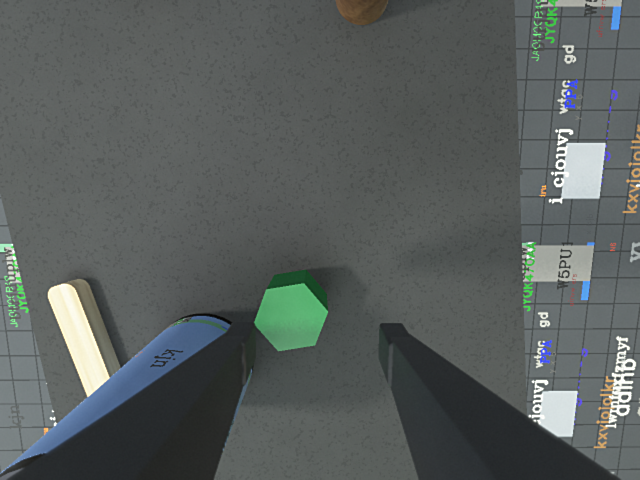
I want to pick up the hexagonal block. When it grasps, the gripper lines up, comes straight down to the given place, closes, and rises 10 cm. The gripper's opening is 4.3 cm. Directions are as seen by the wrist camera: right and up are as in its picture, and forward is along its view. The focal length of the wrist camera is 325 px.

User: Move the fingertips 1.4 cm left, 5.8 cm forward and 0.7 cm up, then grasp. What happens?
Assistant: The fingers miss it, and close on air.
